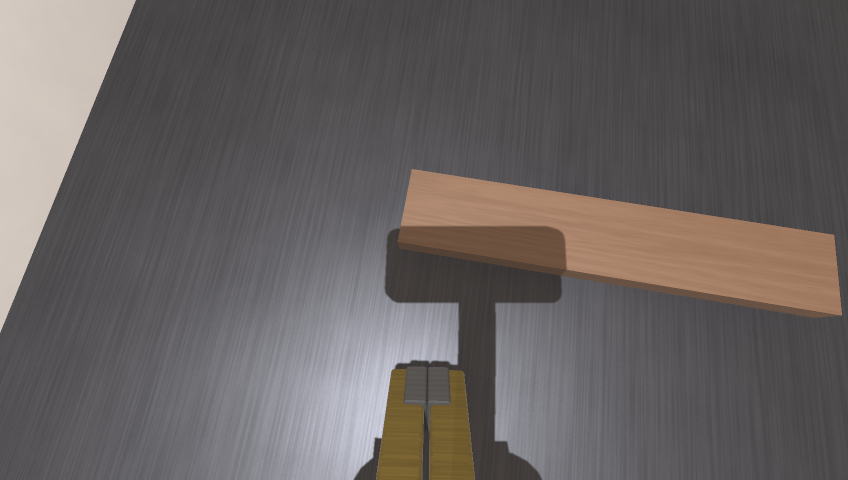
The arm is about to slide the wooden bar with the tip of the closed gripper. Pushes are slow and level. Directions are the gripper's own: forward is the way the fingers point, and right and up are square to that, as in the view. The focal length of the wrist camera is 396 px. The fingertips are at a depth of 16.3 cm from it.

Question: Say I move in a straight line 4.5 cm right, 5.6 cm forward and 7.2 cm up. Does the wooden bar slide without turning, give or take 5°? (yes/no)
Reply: no
